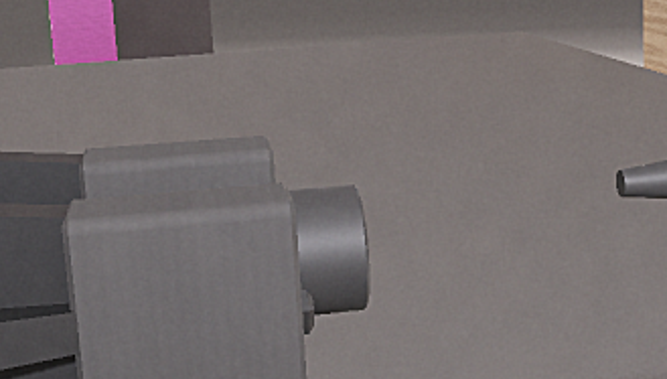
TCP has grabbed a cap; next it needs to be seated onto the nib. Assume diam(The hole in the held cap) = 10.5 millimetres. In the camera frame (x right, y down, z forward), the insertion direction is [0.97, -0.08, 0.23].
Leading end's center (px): (360, 246)
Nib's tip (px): (620, 183)
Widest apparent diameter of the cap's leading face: 126 px
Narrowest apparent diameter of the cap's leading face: 16 px
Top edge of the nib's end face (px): (619, 169)
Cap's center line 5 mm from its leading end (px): (310, 251)
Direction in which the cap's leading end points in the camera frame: [0.97, -0.08, 0.23]
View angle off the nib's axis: 71 degrees
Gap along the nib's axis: 26.6 mm
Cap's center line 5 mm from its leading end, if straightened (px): (310, 251)
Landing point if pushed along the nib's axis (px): (611, 222)
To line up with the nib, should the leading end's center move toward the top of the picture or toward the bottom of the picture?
Up
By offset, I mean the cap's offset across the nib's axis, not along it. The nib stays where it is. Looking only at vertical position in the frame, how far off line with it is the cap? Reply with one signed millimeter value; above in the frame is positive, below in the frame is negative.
-3.9 mm
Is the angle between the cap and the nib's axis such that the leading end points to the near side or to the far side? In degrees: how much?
0 degrees
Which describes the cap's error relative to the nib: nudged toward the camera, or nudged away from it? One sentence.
It's nudged away from the camera.
